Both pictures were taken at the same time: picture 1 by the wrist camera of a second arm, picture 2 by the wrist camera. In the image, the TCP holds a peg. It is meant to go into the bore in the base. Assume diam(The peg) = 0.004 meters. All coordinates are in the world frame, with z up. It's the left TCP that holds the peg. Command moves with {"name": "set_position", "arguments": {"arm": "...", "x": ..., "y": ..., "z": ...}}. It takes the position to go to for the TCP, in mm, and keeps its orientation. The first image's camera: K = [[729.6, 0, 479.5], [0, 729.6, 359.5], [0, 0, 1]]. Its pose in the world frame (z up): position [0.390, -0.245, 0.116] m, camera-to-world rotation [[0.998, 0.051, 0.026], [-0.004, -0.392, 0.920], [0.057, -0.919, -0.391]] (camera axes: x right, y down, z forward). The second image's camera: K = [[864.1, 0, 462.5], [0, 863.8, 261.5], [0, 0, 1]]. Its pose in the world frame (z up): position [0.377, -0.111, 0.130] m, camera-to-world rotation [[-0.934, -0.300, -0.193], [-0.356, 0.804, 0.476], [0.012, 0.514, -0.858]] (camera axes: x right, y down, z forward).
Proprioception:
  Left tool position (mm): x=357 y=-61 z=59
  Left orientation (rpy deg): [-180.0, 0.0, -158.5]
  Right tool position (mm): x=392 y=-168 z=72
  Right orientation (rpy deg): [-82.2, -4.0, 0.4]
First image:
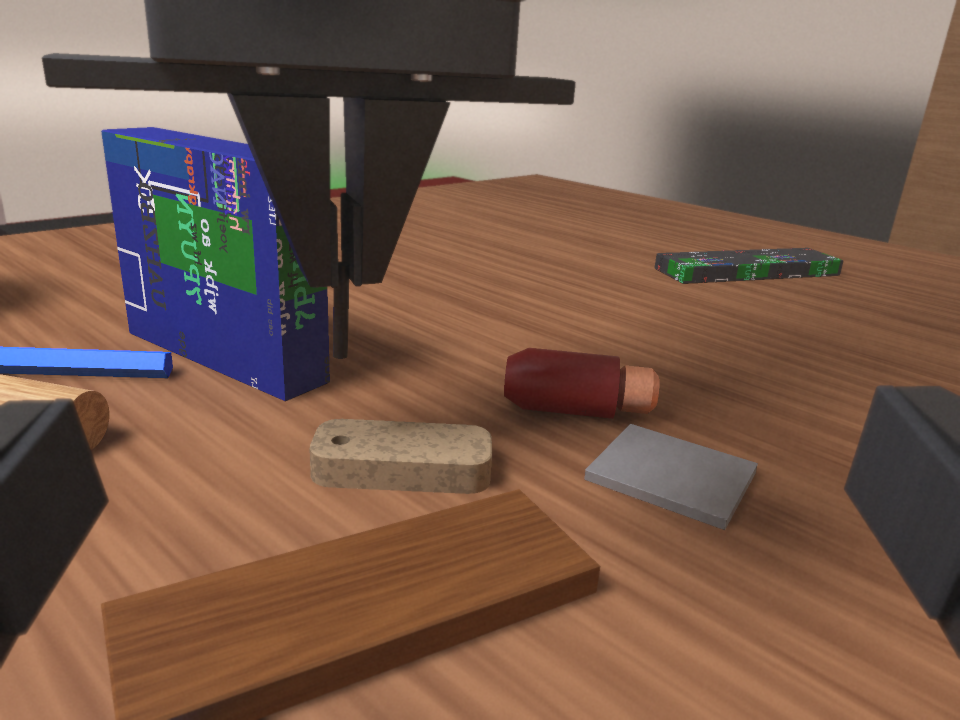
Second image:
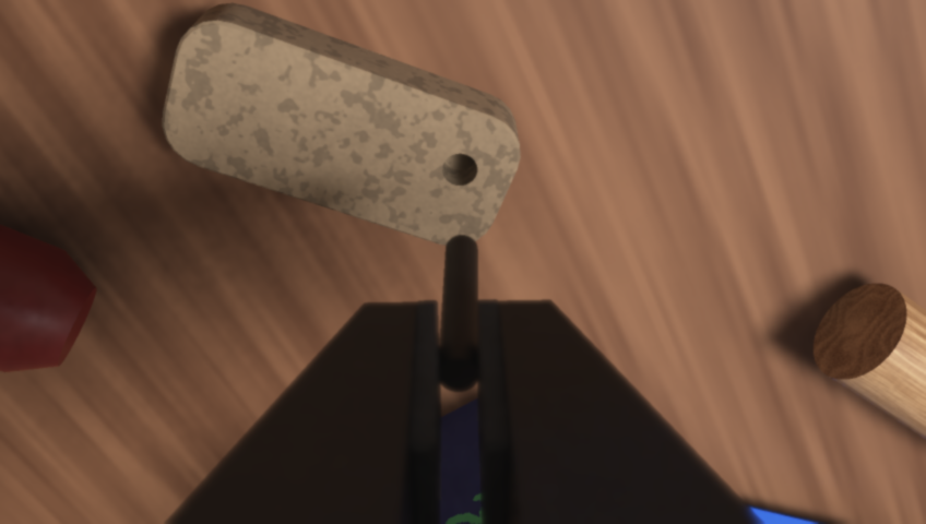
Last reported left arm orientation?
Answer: [-180.0, 0.0, -158.5]
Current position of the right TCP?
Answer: x=392 y=-168 z=72
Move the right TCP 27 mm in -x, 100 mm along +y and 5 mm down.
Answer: {"name": "set_position", "arguments": {"arm": "right", "x": 365, "y": -68, "z": 67}}
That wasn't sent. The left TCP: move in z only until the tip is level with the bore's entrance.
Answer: {"name": "set_position", "arguments": {"arm": "left", "x": 357, "y": -61, "z": 32}}
